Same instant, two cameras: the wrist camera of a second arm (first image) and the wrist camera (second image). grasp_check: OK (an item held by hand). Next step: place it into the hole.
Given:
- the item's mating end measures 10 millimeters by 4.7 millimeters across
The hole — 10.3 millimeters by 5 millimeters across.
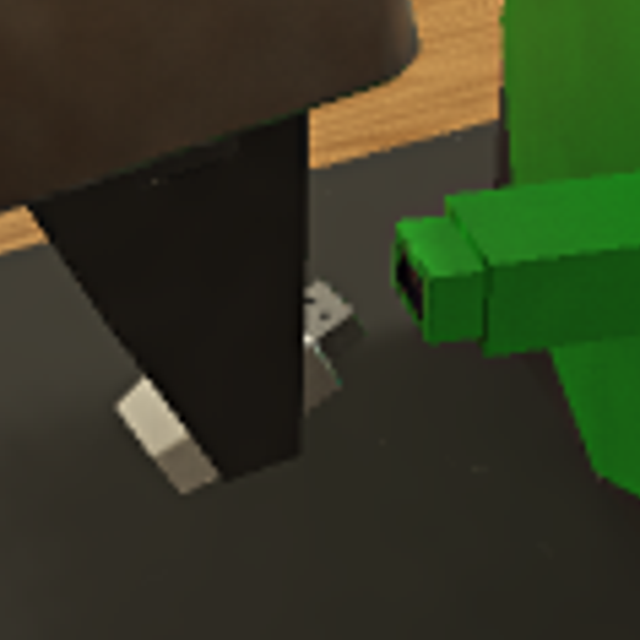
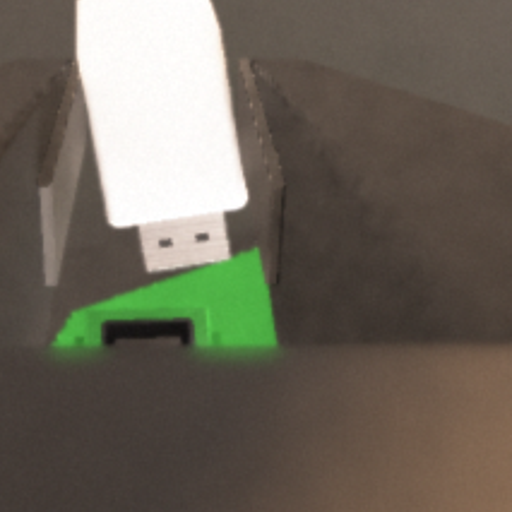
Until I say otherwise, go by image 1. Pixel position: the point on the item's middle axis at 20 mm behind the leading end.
[227, 392]

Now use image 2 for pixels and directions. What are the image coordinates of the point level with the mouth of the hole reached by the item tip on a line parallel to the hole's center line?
[187, 302]

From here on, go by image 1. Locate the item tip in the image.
[344, 306]

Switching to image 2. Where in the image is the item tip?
[188, 259]

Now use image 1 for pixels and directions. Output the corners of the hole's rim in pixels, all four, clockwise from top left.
[399, 248], [422, 285], [421, 317], [398, 279]

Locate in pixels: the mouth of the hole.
[410, 282]

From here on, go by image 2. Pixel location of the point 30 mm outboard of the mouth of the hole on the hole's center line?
[145, 146]

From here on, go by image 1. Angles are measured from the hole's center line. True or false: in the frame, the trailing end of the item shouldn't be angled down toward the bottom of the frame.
True

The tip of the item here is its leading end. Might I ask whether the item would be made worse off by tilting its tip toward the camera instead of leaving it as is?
Yes

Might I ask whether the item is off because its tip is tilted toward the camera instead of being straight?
Yes

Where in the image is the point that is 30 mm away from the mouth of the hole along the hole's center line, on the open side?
[193, 312]

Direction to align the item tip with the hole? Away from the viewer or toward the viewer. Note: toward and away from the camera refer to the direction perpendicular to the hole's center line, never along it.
Toward

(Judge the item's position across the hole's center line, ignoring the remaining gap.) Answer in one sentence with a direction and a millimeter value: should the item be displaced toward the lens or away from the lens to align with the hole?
It should be displaced 7.4 mm toward the lens.

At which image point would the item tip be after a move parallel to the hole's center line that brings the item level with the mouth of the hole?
[397, 298]

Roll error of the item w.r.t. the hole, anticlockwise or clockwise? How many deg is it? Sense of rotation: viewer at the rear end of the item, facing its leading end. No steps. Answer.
Clockwise, 2 degrees

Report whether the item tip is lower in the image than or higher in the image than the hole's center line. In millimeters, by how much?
Lower, 2.0 mm

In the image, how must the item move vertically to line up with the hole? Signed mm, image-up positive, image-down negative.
+2.0 mm

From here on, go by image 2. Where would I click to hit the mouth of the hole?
[148, 338]

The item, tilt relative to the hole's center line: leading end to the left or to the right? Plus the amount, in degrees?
Right, 10 degrees

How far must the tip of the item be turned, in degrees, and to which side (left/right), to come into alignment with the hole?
10 degrees, left
